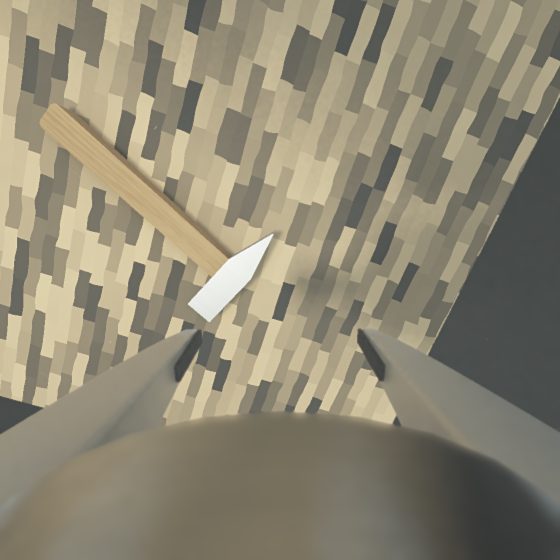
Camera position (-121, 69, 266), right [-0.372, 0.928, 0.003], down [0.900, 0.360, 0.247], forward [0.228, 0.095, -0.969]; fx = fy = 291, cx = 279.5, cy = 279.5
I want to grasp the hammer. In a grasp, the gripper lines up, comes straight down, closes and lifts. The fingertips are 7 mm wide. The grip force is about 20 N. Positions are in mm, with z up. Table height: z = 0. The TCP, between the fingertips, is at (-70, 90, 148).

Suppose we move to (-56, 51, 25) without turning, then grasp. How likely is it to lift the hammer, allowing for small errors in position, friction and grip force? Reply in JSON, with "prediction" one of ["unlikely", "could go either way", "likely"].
{"prediction": "could go either way"}

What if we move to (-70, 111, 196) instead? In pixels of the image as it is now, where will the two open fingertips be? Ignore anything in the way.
(230, 434) and (467, 432)

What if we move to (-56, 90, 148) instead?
(192, 363) and (343, 362)

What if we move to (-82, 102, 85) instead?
(251, 283) and (356, 283)

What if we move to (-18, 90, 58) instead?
(211, 343) and (298, 342)

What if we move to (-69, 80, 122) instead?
(196, 310) and (325, 310)

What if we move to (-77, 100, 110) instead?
(240, 302) and (360, 301)

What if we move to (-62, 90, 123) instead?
(209, 328) and (338, 328)

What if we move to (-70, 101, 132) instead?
(232, 330) and (369, 329)
